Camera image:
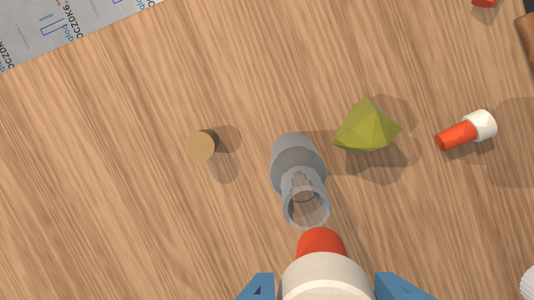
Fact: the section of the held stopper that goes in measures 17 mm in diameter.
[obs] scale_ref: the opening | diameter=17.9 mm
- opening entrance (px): (307,208)
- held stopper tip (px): (320,248)
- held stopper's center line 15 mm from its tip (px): (322,272)
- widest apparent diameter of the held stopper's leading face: 47 px
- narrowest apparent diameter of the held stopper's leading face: 43 px
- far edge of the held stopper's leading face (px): (326,269)
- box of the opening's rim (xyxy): [287, 190, 326, 227]
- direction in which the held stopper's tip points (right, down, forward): [0.12, -0.16, 0.98]
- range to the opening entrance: 15.5 cm
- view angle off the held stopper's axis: 26°
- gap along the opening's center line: 42.6 mm
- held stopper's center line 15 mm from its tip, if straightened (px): (327,273)
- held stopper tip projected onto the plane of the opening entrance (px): (308,204)

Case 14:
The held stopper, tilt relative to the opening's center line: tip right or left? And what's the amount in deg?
5° right

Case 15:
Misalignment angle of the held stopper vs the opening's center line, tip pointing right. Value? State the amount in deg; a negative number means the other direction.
5

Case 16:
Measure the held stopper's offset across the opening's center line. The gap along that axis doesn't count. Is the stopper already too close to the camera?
Yes

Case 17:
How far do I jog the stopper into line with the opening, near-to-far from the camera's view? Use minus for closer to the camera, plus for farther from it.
+1.9 mm

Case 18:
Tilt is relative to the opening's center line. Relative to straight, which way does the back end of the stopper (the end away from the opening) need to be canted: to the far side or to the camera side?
Far side

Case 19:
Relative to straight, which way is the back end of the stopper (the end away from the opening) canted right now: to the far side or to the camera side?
Camera side

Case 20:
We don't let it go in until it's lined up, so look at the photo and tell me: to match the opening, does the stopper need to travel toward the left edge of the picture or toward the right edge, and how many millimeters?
Toward the left edge, 1.1 mm

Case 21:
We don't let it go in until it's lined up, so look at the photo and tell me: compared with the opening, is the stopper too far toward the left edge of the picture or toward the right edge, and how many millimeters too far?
Toward the right edge, 1.1 mm
